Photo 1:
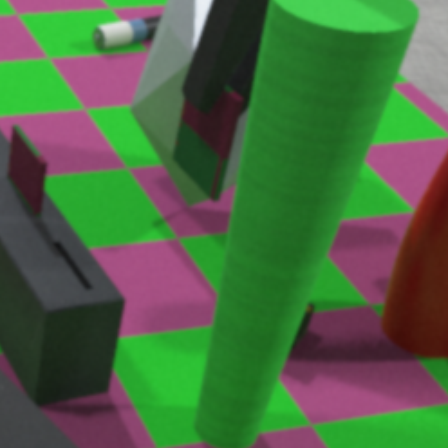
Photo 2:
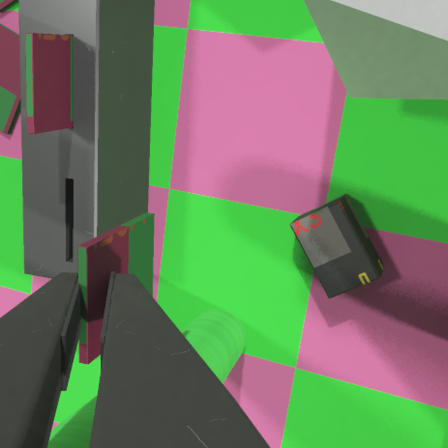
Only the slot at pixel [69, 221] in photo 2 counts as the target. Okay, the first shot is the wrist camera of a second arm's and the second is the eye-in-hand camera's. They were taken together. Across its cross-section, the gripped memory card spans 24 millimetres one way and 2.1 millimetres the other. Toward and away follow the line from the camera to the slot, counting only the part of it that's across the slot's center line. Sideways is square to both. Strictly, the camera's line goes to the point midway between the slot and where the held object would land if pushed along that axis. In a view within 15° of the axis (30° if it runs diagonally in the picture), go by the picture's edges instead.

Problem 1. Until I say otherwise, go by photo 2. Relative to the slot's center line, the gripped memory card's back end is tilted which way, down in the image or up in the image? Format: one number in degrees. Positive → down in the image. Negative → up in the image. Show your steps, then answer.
Leading end at (149, 263)
30 mm back along its center line: (87, 303)
If it were straight, that would be at (87, 303)
The difference has a component of 0.0 px up in the image
At about 5.13 px/mm, that's 0.0 / 5.13 = 0.0 mm
Its back end leans asin(0.0 / 30) = 0° that way
Answer: 0
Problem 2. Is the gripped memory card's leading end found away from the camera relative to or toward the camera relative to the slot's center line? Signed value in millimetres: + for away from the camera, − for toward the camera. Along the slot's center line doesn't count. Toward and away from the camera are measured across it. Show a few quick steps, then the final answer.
Photo 2: leading end at (149, 263), slot at (69, 221)
Photo 1: leading end at (195, 180), slot at (72, 265)
Let g be the gap along the axis, d the offset away from photo 2's camera, and s the offset downward in photo 2
s ≈ 18.9 mm
In photo 2 it looks -13.3 mm out along the axis: 0.54 g + 0.84 d - 0.07 s = -13.3
In photo 1 it looks 29.1 mm out along the axis: 0.81 g - 0.5 d - 0.29 s = 29.1
Solving: g = 24.3 mm, d = -29.9 mm
Answer: -29.9
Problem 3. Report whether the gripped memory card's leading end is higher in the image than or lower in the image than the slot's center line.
Lower
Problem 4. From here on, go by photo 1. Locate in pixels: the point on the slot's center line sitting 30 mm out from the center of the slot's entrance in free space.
(85, 177)
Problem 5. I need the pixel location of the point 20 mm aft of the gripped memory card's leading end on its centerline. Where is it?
(208, 118)
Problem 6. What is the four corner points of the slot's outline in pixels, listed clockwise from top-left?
(52, 242), (60, 241), (93, 288), (85, 290)
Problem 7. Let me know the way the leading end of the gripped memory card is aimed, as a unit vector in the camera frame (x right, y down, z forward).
[-0.04, 0.79, 0.62]
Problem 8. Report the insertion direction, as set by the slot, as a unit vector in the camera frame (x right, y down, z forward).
[-0.04, 0.79, 0.62]
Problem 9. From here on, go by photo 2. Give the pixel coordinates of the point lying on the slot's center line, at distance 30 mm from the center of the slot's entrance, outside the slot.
(7, 246)
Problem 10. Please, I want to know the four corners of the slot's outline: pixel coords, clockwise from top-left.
(65, 178), (73, 178), (73, 262), (65, 261)
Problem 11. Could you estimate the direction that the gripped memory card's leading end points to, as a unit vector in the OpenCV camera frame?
[0.40, -0.24, 0.88]
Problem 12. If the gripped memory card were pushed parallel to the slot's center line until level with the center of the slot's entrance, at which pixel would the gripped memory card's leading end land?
(186, 239)
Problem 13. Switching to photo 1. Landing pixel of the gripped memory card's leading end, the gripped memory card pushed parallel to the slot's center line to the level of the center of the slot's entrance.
(180, 248)
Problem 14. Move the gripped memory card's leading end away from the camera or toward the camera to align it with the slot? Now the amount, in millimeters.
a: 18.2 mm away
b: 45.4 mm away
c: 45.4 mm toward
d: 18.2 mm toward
d
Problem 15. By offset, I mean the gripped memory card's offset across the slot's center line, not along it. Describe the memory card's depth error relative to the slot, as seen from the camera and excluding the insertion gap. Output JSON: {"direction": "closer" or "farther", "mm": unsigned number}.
{"direction": "farther", "mm": 18.2}
